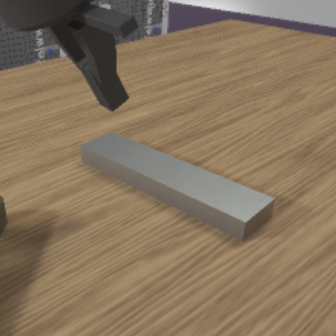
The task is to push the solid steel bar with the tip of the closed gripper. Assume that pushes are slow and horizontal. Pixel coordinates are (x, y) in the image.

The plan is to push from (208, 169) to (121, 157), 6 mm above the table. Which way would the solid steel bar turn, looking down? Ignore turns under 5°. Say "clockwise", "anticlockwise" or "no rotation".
anticlockwise
